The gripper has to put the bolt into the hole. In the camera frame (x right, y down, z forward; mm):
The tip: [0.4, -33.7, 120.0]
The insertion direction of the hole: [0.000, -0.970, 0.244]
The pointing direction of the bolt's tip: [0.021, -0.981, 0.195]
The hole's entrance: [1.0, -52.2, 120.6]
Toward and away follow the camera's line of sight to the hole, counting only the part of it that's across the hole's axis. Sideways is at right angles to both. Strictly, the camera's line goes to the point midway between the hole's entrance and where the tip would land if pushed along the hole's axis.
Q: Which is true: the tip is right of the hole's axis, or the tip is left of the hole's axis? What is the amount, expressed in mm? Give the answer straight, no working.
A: 0.7 mm left
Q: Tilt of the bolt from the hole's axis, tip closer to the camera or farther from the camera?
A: Closer
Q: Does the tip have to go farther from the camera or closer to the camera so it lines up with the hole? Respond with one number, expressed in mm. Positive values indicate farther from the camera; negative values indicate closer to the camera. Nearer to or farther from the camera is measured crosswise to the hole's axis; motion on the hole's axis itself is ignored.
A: -4.0
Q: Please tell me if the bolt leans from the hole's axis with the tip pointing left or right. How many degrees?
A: 1° right
